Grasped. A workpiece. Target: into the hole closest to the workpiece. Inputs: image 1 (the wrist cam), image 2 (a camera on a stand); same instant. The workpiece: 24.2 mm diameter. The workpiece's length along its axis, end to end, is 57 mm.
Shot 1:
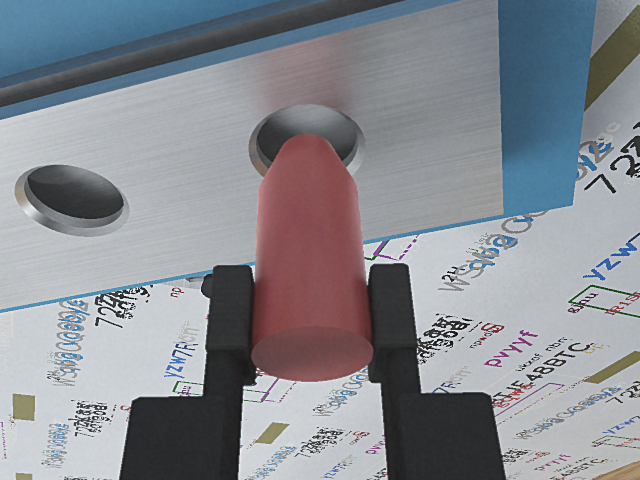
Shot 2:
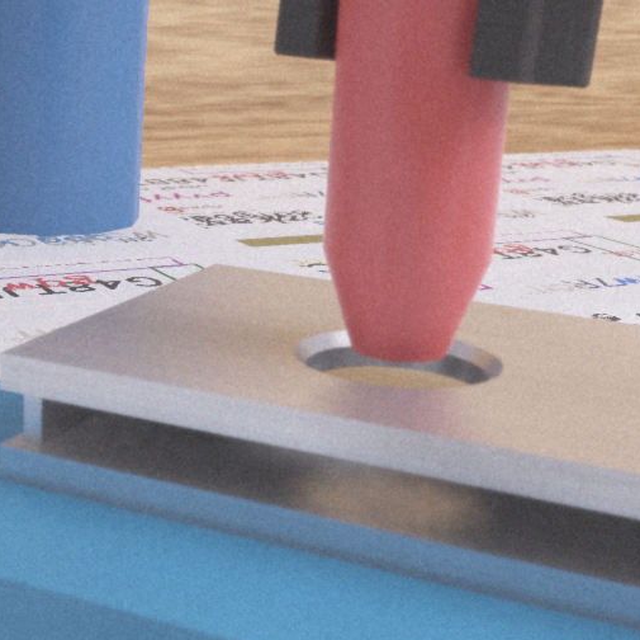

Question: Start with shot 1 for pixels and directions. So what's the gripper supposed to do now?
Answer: It's lined up and straight, so push it straight in.
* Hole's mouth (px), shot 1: (307, 151)
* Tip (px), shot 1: (306, 154)
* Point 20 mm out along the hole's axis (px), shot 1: (309, 209)
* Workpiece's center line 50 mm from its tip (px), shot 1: (311, 323)
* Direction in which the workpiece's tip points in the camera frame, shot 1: [-0.03, -0.79, 0.61]
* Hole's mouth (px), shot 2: (397, 357)
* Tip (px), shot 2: (398, 349)
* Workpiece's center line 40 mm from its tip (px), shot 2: (422, 72)
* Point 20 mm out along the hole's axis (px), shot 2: (408, 223)
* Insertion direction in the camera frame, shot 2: [-0.04, 0.96, 0.27]
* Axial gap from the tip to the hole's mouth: 1.2 mm
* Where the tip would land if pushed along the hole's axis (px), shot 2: (397, 357)
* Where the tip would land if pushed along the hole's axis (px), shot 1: (306, 150)
